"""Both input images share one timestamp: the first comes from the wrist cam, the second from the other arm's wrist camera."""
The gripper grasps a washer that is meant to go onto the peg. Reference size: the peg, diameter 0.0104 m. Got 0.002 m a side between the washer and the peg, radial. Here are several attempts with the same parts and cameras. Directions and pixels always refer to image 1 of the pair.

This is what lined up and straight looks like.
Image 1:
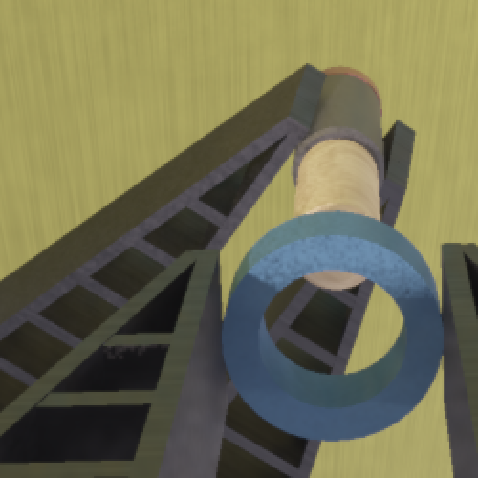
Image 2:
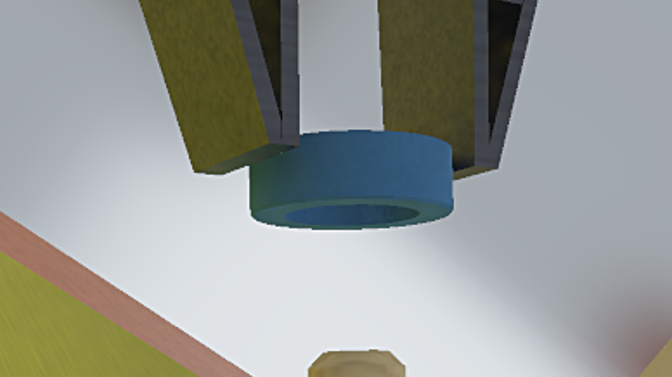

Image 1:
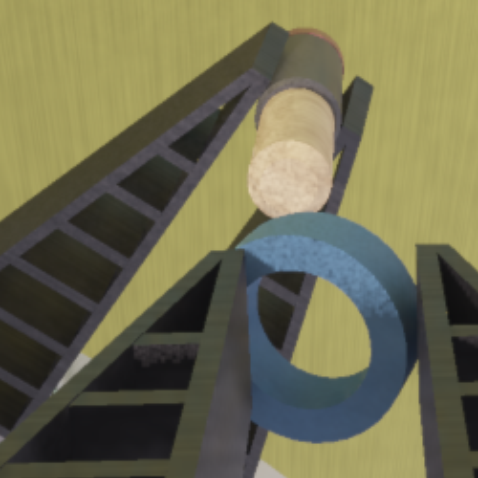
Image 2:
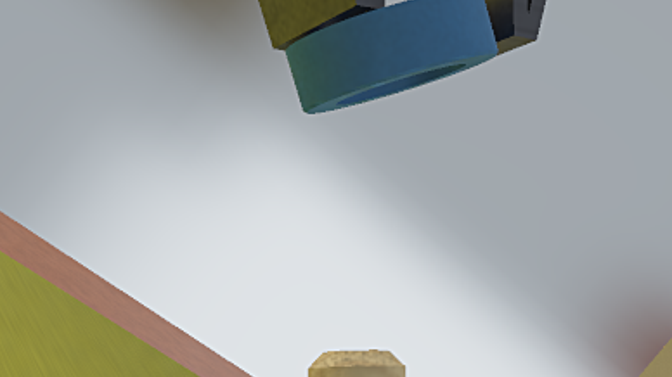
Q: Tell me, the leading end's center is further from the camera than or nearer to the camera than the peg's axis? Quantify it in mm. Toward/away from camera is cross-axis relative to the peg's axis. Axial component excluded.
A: 2.5 mm further
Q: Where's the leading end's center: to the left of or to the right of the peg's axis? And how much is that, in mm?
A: 5.0 mm right
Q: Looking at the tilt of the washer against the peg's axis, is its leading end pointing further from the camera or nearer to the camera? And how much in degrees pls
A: 1.9 deg nearer
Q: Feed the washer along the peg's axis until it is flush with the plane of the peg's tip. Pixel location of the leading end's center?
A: (327, 208)
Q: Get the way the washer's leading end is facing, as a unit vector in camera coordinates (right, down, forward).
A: [0.31, -0.18, 0.93]
